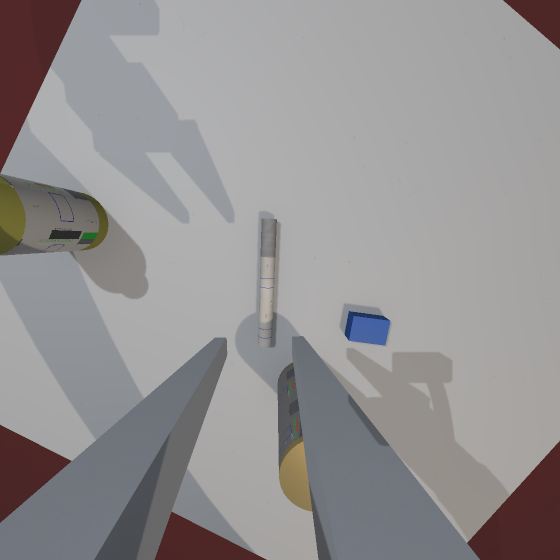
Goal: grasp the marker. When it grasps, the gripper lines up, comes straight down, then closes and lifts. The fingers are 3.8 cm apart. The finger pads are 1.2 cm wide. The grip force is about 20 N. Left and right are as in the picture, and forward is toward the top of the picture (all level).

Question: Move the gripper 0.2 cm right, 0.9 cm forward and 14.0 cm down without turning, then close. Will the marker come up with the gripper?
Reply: Yes

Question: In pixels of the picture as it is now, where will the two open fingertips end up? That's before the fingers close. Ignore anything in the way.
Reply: (251, 286) and (286, 285)
